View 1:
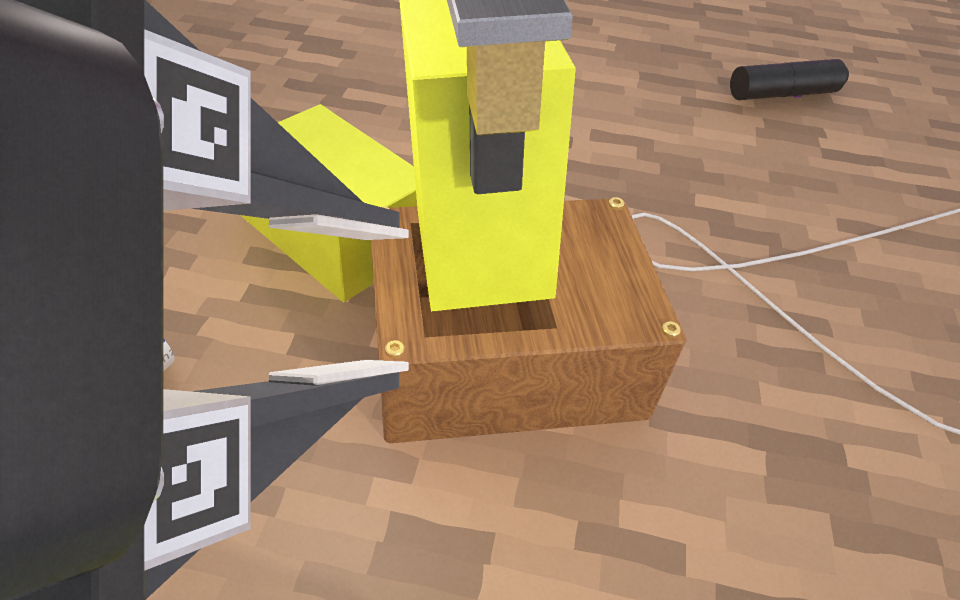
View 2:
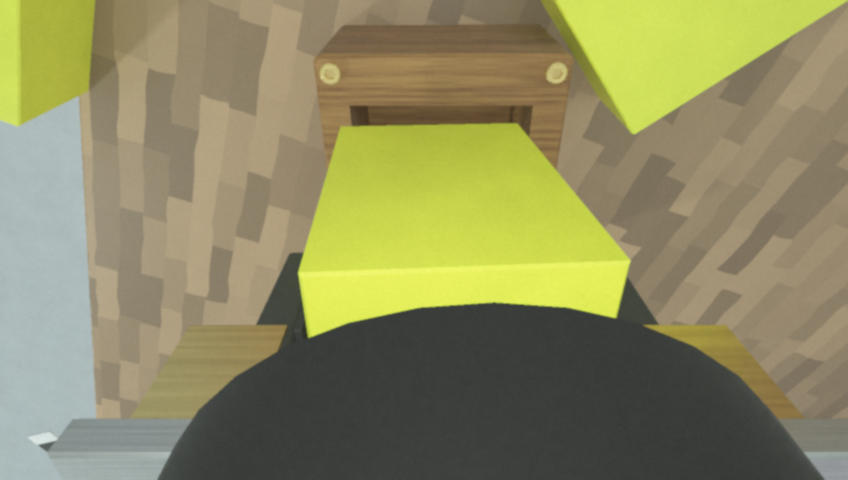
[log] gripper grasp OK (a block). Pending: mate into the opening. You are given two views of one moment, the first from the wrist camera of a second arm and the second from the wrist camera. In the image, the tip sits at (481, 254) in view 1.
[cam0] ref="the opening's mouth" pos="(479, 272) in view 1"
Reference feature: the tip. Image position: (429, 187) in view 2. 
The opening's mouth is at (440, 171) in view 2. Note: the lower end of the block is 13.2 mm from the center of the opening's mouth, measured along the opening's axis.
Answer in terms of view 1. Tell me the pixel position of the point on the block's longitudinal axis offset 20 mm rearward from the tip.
(481, 210)
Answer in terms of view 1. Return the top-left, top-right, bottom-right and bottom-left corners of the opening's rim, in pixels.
(410, 223), (525, 218), (557, 328), (424, 337)
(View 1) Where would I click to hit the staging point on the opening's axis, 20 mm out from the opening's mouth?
(483, 233)
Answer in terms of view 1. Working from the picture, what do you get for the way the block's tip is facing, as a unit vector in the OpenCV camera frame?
[0.01, 0.73, 0.68]
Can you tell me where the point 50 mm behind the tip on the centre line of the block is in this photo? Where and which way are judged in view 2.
(444, 267)
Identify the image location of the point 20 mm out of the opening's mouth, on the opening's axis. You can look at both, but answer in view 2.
(440, 198)
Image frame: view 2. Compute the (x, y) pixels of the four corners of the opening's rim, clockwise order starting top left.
(349, 105), (533, 105), (518, 228), (360, 227)
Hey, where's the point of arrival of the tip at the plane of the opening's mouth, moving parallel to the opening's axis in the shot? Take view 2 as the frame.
(429, 169)
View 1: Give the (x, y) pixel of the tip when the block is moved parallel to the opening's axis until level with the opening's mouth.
(479, 279)
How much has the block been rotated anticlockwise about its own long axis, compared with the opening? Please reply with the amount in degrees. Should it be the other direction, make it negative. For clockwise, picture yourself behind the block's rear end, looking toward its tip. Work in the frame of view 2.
0
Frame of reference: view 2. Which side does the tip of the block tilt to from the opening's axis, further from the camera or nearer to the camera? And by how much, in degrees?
further, 4 deg
